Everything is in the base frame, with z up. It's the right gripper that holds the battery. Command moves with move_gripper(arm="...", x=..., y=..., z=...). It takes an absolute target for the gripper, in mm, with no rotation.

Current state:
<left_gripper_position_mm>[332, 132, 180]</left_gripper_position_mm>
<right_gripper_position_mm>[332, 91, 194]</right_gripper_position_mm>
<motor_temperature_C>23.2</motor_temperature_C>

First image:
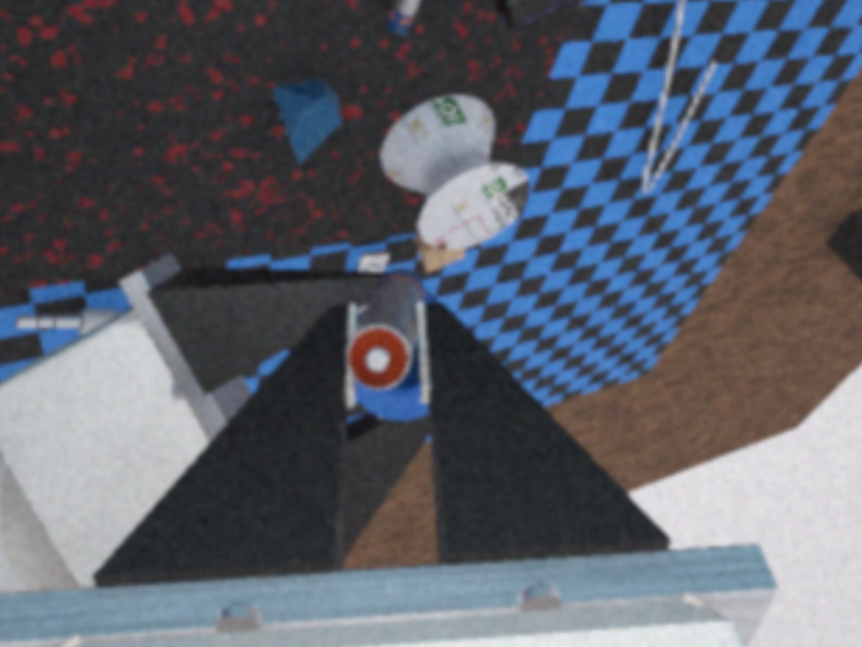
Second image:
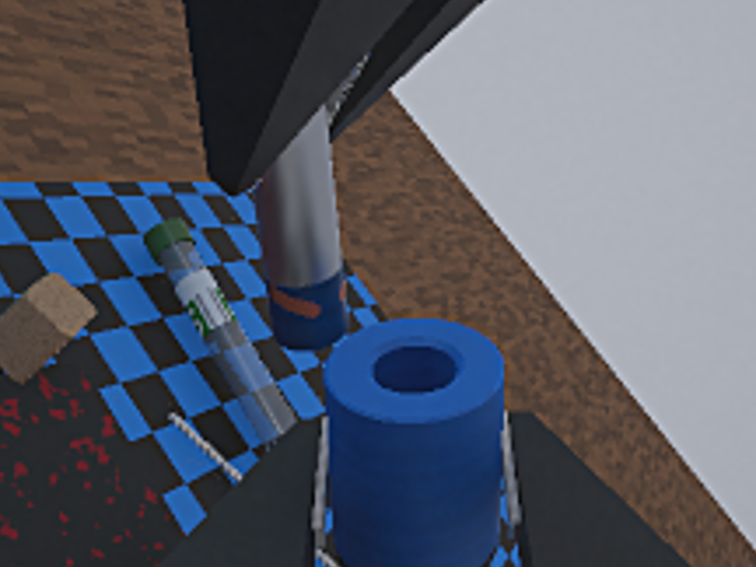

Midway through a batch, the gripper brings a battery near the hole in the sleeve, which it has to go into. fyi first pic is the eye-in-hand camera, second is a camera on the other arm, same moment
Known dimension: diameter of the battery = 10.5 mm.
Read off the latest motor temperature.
23.2 C
